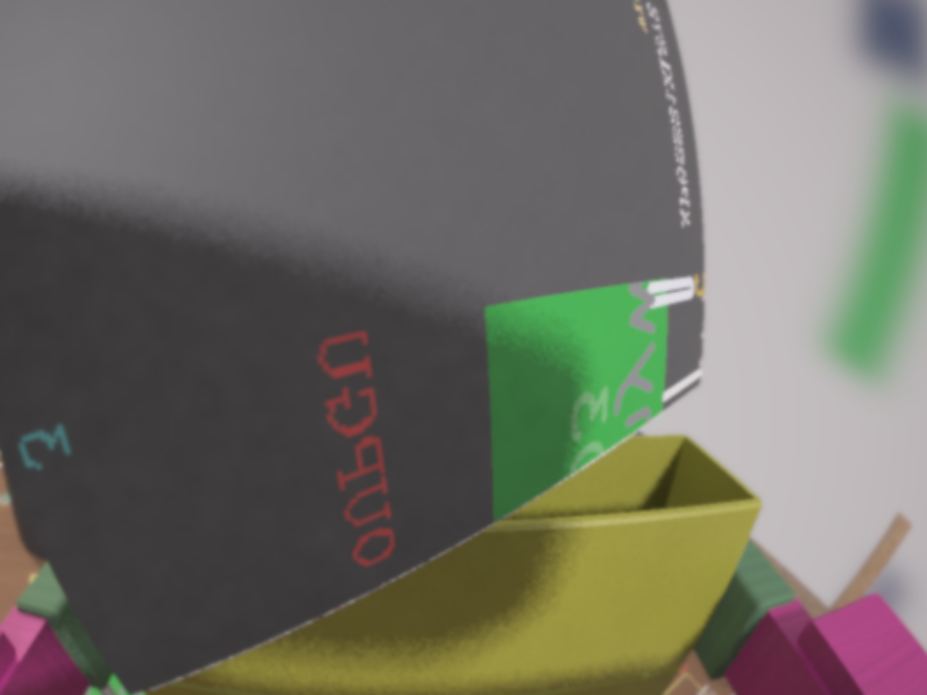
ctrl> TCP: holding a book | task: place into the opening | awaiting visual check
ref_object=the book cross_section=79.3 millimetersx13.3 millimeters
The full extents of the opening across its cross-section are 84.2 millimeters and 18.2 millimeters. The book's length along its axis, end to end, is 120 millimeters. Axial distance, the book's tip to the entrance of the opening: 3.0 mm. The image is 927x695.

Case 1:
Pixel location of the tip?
(512, 469)

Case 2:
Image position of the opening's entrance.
(414, 475)

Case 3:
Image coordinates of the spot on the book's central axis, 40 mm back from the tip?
(481, 70)

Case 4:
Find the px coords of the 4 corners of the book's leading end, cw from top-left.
(122, 600), (633, 377), (693, 390), (141, 694)

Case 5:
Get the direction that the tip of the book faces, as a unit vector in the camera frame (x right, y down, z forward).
[0.11, 0.93, 0.34]

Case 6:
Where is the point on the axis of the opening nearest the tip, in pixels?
(414, 452)

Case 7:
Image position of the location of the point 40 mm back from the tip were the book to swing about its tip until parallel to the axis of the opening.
(532, 66)

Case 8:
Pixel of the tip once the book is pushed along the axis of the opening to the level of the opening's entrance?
(509, 493)

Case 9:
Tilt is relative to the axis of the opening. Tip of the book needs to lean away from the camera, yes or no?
Yes

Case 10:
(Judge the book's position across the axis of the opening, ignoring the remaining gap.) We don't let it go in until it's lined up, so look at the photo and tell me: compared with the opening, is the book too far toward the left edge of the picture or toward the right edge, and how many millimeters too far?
Toward the right edge, 11 mm

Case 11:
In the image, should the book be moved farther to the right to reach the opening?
No

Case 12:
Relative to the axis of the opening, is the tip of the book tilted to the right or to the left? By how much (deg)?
right, 7°

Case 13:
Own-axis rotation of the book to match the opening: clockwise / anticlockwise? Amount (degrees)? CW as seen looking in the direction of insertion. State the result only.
clockwise, 35°

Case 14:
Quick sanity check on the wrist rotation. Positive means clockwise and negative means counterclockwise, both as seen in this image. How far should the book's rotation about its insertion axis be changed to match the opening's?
35°

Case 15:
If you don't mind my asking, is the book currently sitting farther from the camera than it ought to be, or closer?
closer
